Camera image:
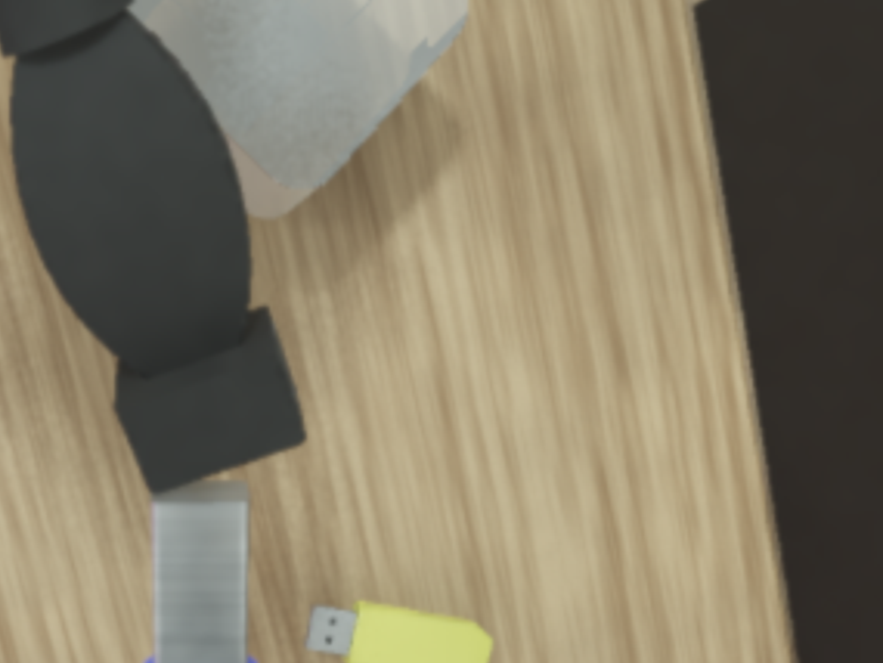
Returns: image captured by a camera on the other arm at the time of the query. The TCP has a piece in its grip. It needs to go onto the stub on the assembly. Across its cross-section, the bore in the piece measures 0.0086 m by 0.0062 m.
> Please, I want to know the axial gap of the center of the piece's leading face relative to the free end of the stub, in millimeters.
3.3 mm
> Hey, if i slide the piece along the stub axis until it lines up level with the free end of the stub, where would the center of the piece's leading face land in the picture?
(225, 479)
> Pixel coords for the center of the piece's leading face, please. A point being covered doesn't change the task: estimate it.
(225, 441)
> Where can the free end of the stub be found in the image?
(199, 491)
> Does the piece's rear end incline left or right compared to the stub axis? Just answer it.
left
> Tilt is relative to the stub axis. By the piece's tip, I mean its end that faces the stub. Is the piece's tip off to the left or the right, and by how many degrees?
The right, 19°
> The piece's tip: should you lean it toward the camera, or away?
toward
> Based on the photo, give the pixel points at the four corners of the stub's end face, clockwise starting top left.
(151, 481), (247, 480), (249, 502), (149, 503)
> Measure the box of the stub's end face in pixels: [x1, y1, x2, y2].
[149, 480, 249, 503]
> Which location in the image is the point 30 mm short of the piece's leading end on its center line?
(92, 94)
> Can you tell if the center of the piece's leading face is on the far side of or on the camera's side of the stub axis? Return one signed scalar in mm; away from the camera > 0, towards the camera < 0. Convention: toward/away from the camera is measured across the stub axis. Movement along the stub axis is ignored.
3.3
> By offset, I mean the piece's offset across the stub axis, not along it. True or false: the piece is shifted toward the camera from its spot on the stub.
False
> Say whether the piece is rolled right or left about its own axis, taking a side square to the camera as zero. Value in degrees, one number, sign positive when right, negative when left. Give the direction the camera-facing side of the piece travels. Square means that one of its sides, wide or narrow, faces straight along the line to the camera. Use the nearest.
-6
